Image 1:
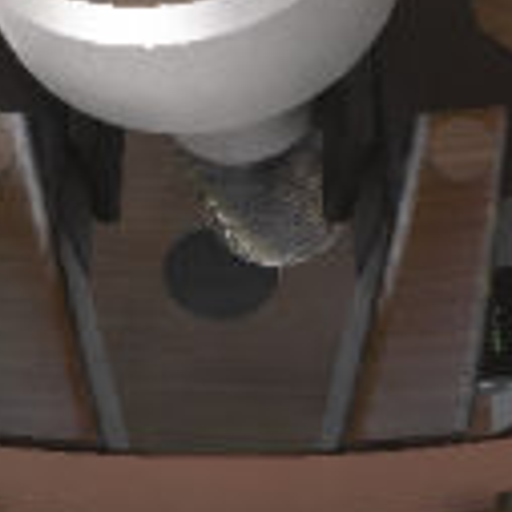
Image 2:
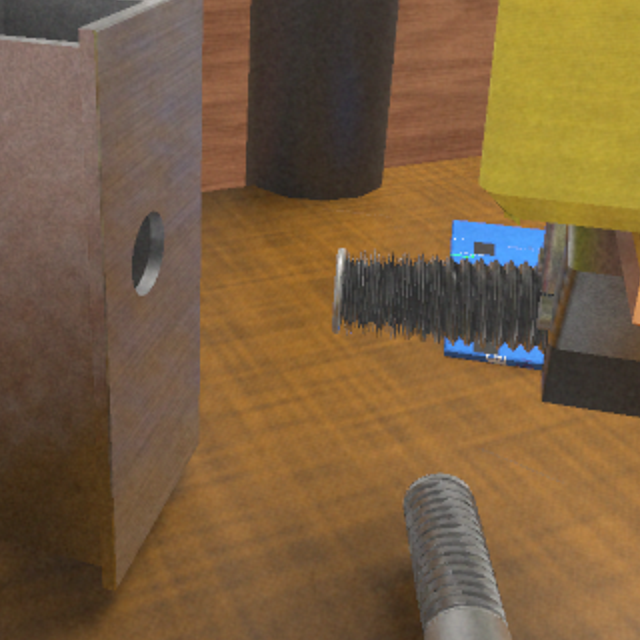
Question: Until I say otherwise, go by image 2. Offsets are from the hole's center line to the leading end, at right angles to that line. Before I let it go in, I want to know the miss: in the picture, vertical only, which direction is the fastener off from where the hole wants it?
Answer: Down
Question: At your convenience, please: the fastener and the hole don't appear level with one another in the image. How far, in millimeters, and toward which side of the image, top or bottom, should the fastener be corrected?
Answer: Toward the top, 1.3 mm
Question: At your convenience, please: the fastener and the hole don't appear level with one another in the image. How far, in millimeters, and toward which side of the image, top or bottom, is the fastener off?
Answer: Toward the bottom, 1.3 mm
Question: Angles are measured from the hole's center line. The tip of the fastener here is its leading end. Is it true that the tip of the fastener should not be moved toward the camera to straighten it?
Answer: Yes
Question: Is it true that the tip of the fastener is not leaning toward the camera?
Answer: No
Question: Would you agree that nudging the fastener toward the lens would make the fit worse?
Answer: Yes
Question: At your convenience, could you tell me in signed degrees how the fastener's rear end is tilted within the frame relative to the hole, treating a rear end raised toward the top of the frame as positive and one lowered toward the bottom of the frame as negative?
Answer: +4.3°
